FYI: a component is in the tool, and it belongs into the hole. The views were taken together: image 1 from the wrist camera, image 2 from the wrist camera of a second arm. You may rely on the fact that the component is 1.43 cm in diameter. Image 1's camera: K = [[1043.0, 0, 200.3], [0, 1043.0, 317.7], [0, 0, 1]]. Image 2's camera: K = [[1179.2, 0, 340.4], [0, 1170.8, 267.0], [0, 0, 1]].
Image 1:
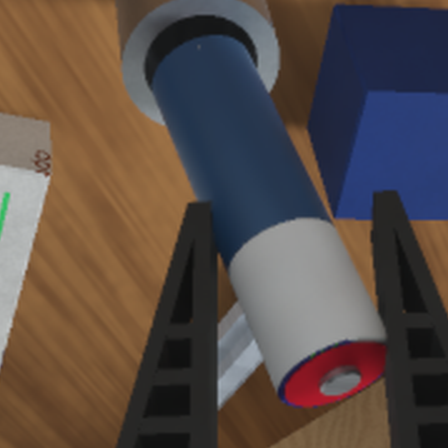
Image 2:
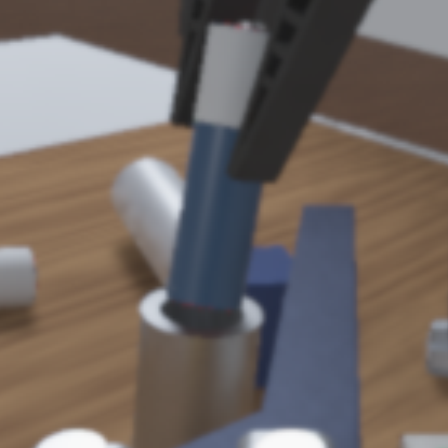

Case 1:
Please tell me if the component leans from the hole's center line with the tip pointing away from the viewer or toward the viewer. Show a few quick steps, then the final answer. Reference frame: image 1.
Tip at x=200, y=74
50 mm back along its center line: x=337, y=375
If it were straight, that would be at x=250, y=342
The difference has a component of 62.9 px away from the viewer
At about 5.9 px/mm, that's 62.9 / 5.9 = 10.7 mm
Its rear end leans asin(10.7 / 50) = 12° that way, so its tip points toward the viewer
So: Toward

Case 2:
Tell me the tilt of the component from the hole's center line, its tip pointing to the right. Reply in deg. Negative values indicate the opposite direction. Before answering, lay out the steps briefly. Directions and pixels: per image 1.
Tip at x=200, y=74
50 mm back along its center line: x=337, y=375
If it were straight, that would be at x=250, y=342
The difference has a component of 82.6 px to the right
At about 9.18 px/mm, that's 82.6 / 9.18 = 9.0 mm
Its rear end leans asin(9.0 / 50) = 10° that way, so its tip points to the left
So: -10
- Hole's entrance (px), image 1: x=201, y=66
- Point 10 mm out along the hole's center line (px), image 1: x=209, y=108
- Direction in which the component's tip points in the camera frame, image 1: [-0.31, -0.80, 0.51]
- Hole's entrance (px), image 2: x=202, y=311
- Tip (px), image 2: x=203, y=302
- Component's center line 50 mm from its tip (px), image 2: x=250, y=31
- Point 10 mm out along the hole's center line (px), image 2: x=206, y=261
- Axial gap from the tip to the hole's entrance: 1.9 mm
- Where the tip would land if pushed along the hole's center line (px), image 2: x=202, y=311
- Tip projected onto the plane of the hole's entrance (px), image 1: x=199, y=66

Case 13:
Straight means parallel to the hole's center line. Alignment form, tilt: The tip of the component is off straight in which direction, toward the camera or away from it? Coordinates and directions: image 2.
The tip is off straight by 16° toward the camera.

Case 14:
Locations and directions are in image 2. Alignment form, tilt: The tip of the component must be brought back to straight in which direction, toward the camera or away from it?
The tip must be brought back 16° away from the camera.
